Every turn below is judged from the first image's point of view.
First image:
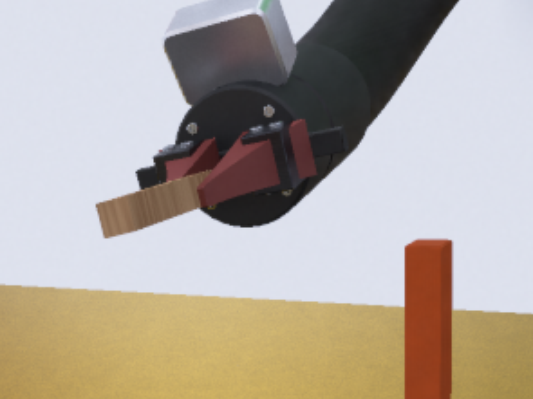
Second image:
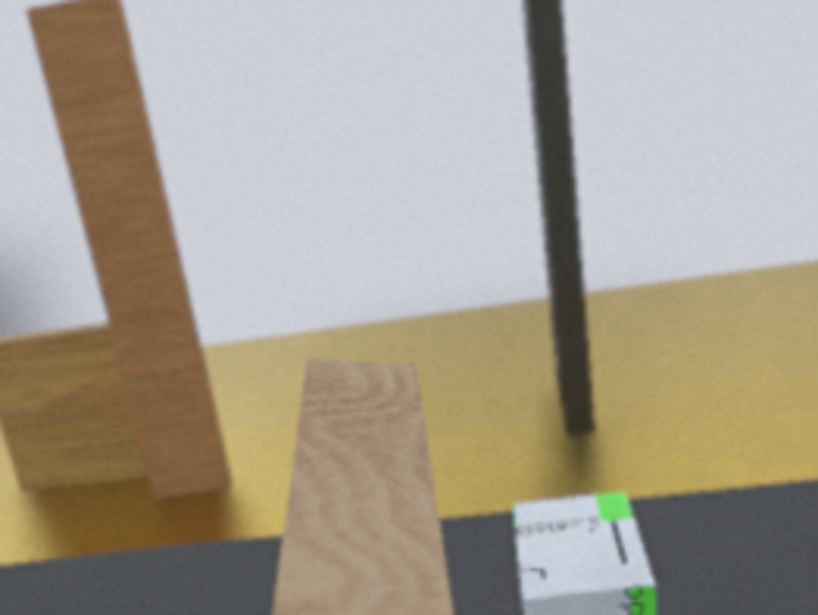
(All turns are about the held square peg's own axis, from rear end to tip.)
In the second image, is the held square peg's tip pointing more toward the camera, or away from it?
away
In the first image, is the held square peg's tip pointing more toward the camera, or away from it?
toward
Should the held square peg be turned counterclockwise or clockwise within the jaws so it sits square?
clockwise
